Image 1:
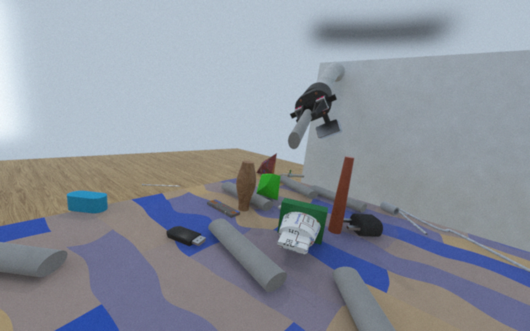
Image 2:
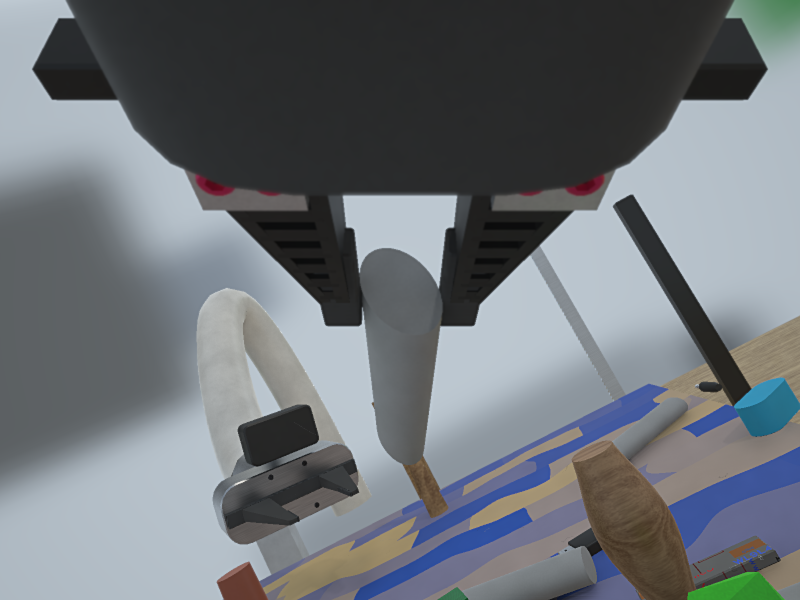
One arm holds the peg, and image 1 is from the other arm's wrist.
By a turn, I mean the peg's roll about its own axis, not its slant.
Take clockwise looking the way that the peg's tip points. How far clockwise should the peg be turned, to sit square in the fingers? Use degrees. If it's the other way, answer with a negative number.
+29.6

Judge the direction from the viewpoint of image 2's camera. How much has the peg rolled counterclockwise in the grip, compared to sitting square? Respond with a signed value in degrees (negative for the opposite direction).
+29.6

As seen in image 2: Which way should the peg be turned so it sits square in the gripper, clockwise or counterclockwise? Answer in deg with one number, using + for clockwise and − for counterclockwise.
+29.6

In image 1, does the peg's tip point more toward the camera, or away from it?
Toward
